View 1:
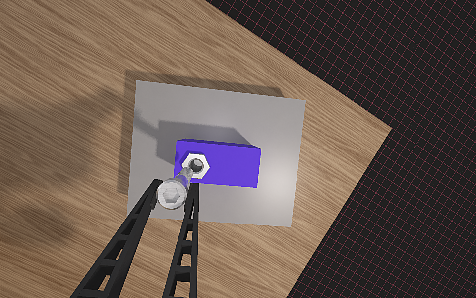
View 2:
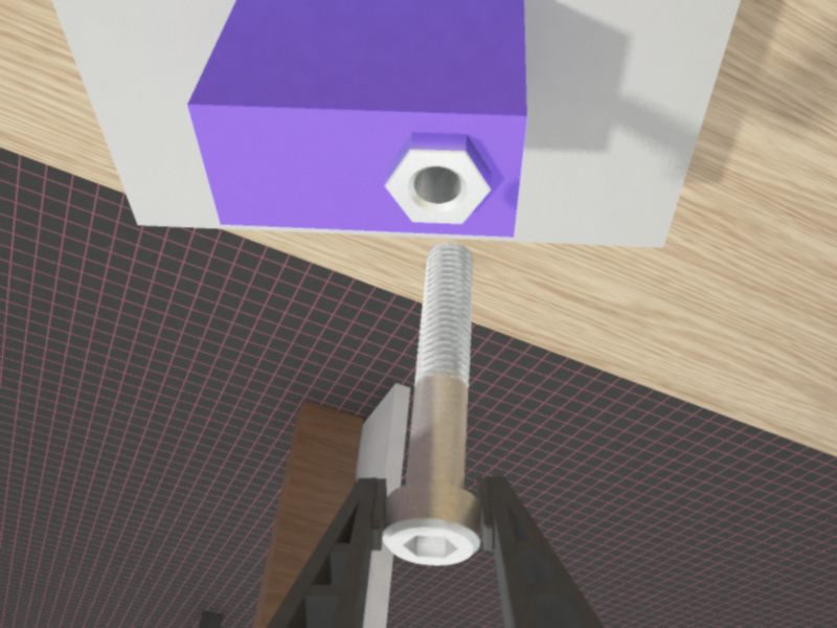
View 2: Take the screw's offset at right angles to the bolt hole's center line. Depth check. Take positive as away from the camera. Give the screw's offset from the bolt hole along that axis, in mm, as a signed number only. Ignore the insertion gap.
-2.2
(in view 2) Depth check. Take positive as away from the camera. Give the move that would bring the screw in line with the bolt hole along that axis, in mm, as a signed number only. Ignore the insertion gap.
+2.2
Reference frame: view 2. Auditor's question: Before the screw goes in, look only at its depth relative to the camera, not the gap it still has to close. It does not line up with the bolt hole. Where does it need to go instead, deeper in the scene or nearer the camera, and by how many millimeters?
Deeper in the scene, 2.2 mm
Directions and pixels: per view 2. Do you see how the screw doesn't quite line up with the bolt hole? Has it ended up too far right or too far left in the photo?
It's ended up too far right.
